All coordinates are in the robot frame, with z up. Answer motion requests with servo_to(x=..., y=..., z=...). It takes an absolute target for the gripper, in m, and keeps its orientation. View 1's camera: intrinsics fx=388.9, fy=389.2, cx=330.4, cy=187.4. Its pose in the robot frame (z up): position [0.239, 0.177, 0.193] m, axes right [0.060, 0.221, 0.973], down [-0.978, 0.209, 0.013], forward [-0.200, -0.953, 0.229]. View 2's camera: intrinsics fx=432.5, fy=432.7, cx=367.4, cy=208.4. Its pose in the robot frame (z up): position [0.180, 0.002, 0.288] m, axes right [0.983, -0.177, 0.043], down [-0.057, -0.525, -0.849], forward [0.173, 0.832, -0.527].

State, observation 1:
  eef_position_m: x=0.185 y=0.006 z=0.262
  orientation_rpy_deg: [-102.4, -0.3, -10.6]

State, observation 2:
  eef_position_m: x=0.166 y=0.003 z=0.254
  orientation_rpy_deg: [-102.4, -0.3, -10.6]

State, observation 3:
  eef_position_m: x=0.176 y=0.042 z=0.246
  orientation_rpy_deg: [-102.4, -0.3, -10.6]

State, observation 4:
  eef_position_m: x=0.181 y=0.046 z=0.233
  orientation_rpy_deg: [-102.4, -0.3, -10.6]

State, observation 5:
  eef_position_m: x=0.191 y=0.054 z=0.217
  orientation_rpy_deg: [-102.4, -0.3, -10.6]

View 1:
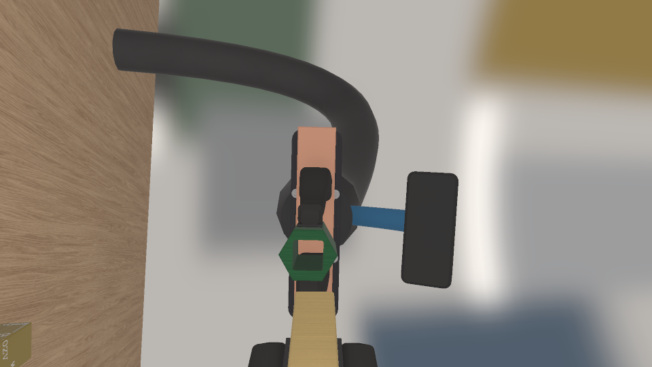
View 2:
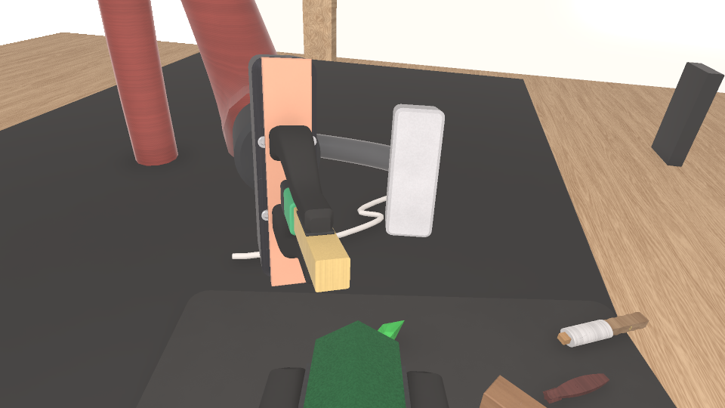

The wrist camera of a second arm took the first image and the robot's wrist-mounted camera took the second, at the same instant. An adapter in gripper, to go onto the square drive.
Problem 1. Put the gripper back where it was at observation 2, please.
servo_to(x=0.166, y=0.003, z=0.254)
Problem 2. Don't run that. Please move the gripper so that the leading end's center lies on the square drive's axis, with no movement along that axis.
servo_to(x=0.193, y=0.055, z=0.219)
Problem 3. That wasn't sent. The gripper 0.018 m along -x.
servo_to(x=0.173, y=0.054, z=0.217)
